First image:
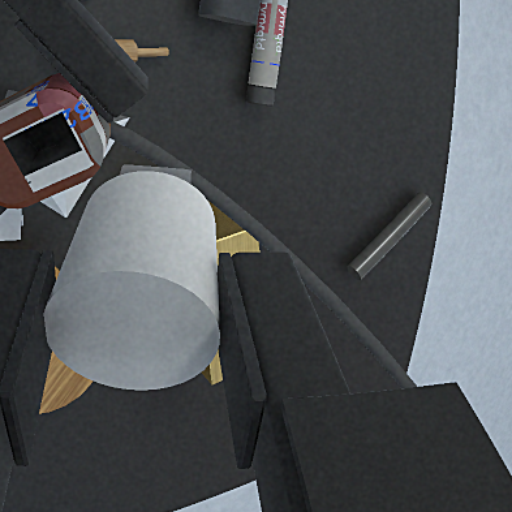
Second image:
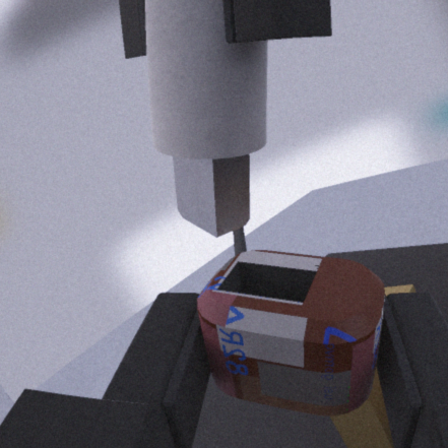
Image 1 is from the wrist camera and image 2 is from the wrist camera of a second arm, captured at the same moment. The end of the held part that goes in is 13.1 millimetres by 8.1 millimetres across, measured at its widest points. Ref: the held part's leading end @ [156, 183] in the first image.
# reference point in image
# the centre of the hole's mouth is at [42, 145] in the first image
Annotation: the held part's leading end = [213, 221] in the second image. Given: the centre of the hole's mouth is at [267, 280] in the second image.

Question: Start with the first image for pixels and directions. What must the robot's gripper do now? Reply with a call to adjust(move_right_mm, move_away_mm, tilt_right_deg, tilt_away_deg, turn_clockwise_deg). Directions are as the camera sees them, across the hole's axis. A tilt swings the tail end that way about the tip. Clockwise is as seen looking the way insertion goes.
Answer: adjust(-23.5, -0.6, 3, -2, -27)
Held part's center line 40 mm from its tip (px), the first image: [134, 312]
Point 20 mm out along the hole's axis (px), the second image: [258, 152]
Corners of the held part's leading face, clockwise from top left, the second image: [182, 218], [210, 207], [245, 225], [216, 238]
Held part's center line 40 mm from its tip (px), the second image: [206, 9]
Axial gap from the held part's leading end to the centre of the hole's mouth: 0.6 mm
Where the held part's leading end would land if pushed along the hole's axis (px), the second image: [213, 224]
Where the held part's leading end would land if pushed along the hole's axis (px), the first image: [156, 182]
